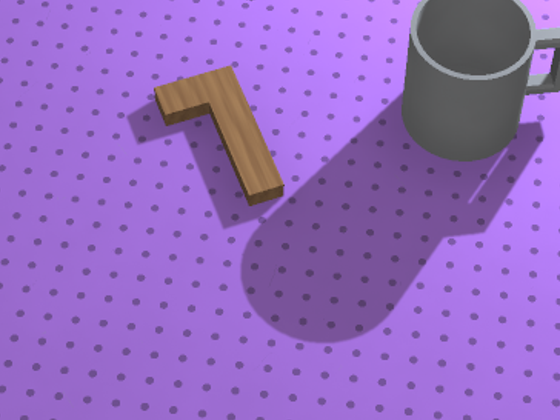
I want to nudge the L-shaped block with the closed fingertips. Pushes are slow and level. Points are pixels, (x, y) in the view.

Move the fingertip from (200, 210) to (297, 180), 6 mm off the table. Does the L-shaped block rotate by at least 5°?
Yes
